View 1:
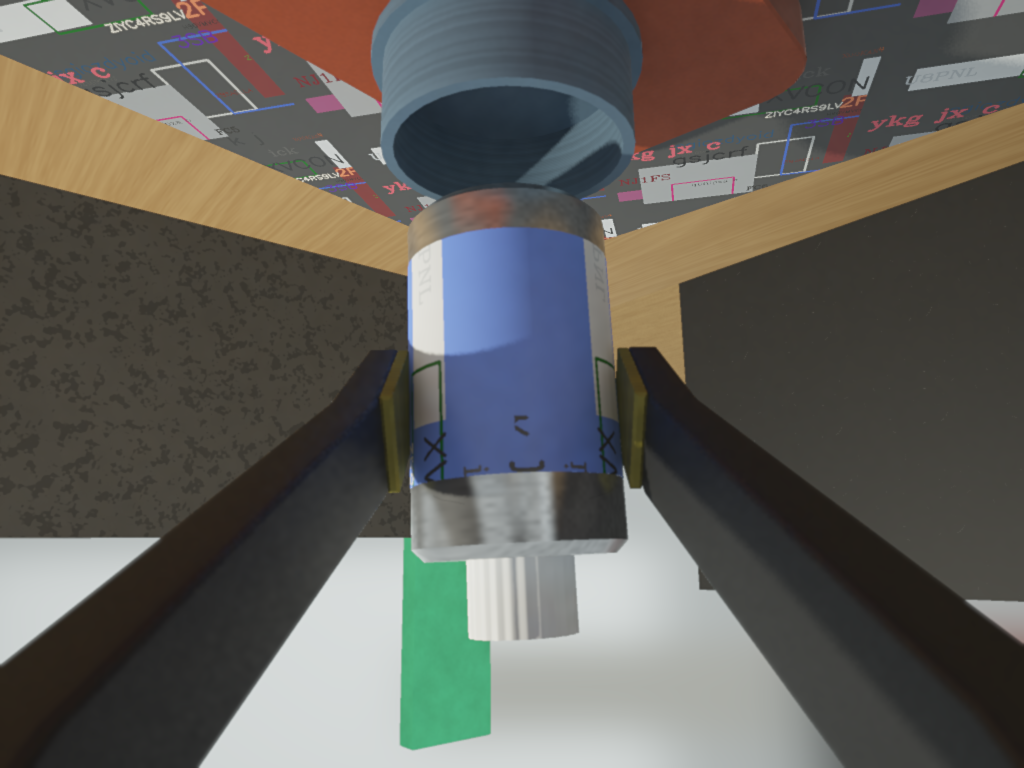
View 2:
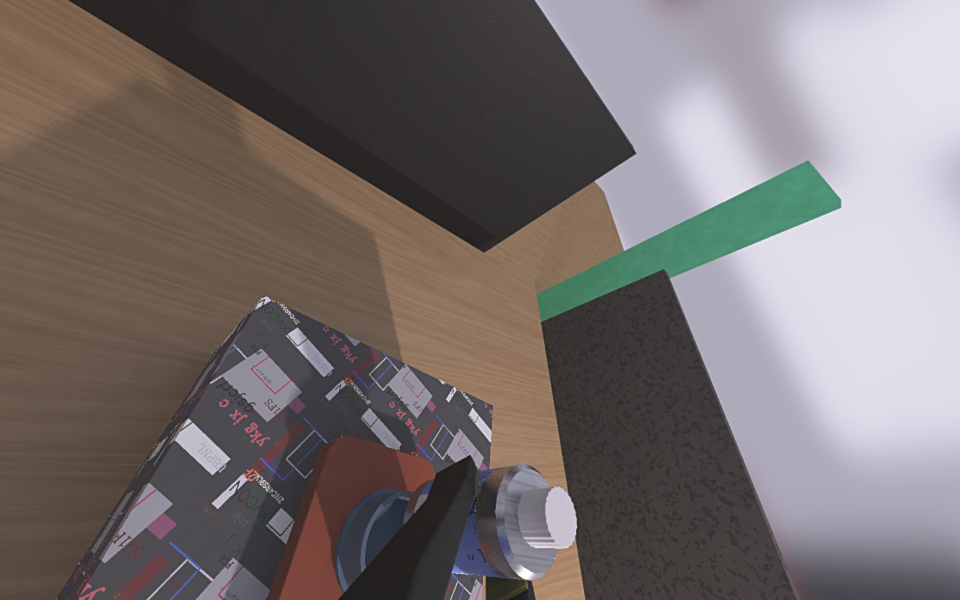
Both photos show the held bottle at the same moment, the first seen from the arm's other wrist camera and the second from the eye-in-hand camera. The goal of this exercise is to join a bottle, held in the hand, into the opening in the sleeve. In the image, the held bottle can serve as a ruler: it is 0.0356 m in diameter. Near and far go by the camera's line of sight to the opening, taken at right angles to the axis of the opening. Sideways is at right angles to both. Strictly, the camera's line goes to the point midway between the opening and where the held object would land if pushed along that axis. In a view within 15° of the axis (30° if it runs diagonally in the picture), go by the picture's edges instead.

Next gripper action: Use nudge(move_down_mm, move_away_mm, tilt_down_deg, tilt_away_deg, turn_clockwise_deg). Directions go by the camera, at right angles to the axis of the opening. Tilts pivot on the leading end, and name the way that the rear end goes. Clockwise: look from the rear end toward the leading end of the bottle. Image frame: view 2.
nudge(9.0, -10.4, 1, 2, 0)
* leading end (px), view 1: [505, 225]
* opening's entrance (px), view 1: [508, 155]
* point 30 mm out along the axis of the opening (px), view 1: [510, 326]
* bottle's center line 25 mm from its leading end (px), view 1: [511, 356]
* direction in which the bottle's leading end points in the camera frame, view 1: [-0.05, -0.97, 0.24]
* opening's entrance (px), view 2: [404, 545]
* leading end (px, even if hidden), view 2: [433, 521]
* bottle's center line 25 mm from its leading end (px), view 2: [469, 520]
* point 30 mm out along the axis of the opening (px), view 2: [449, 547]
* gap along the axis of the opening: 6.3 mm
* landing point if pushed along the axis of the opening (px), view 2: [425, 521]
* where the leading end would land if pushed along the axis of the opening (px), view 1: [504, 194]

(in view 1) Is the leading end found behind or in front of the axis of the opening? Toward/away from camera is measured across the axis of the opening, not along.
behind

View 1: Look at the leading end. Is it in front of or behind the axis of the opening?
behind
